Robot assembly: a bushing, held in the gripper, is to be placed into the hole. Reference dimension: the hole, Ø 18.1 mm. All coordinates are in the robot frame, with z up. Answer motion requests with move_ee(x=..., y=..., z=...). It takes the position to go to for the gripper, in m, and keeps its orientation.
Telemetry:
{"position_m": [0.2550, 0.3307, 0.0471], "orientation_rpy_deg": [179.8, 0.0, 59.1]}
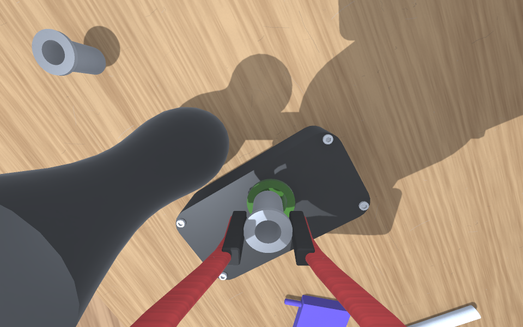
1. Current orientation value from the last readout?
[179.8, 0.0, 59.1]

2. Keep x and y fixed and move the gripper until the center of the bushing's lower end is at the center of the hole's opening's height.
move_ee(x=0.2550, y=0.3307, z=0.0435)

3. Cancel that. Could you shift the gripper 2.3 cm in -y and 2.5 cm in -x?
move_ee(x=0.2300, y=0.3077, z=0.0471)
